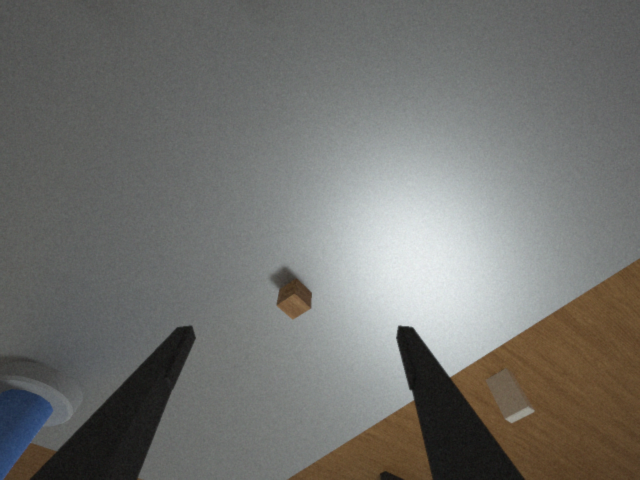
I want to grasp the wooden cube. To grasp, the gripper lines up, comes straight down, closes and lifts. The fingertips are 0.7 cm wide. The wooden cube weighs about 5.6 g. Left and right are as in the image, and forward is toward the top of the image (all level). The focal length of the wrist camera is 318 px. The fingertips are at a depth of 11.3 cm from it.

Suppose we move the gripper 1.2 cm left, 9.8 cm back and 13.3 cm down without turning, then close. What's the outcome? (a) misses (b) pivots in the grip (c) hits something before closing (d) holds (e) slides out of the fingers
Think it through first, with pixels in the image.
Open fingertips: (255, 297) and (337, 297)
Their height above the table: 1.1 cm
Way in: clear.
The fingers overlap it by 1.0 cm from their tips.
Width at the pads: 2.8 cm
Once gripped, the pads press on it about 10° from head-on.
Weight: about 5.6 g
Center of mass: (294, 298), 0.2 cm horizontally from the middle of where it's gripped
The pads can hold that.
Answer: d
